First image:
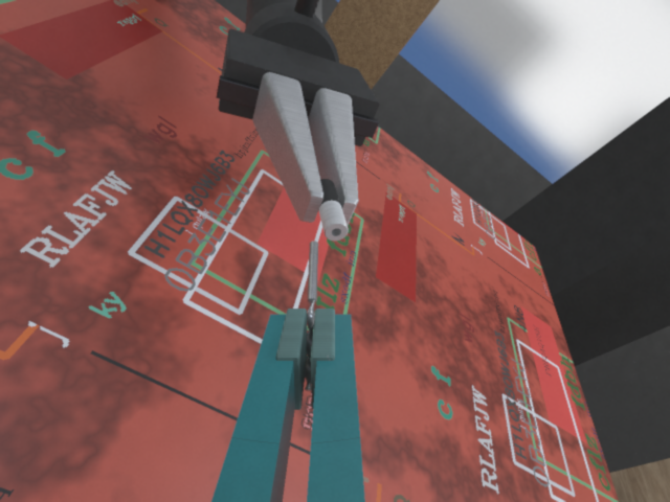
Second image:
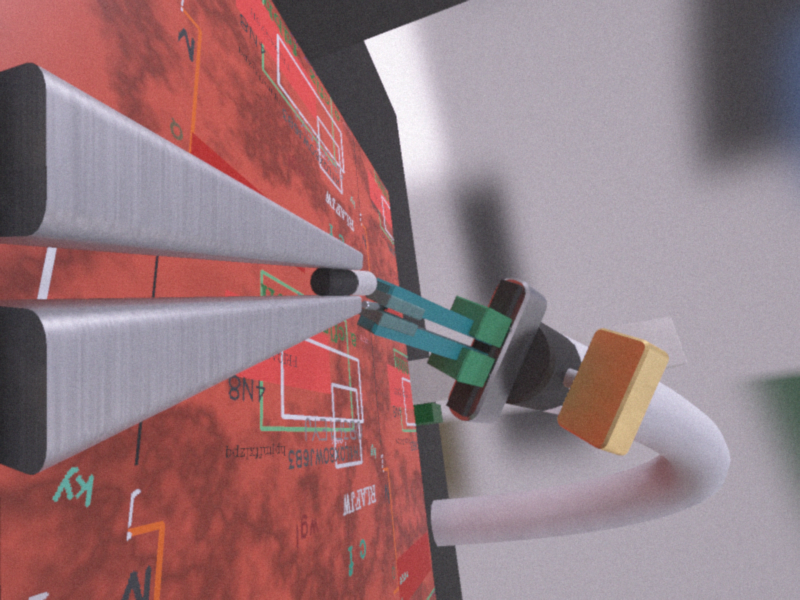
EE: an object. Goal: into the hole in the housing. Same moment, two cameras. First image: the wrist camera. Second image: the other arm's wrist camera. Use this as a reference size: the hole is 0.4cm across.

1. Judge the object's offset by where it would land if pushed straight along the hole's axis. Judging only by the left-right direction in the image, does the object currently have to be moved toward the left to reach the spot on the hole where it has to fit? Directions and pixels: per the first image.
No

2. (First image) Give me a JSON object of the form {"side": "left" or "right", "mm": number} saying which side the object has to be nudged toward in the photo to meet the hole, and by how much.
{"side": "right", "mm": 9.3}

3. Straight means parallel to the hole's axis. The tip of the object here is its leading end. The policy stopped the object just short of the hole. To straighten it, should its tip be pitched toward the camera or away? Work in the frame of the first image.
Its tip should be pitched away from the camera.

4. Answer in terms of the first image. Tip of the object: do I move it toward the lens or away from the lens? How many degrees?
Away from the lens, 12°

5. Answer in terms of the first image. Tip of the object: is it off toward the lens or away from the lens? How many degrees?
Toward the lens, 12°

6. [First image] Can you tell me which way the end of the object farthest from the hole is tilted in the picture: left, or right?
Left

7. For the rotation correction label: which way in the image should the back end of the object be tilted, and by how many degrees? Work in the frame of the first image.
Right, 12°

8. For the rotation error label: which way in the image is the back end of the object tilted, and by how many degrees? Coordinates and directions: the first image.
Left, 12°
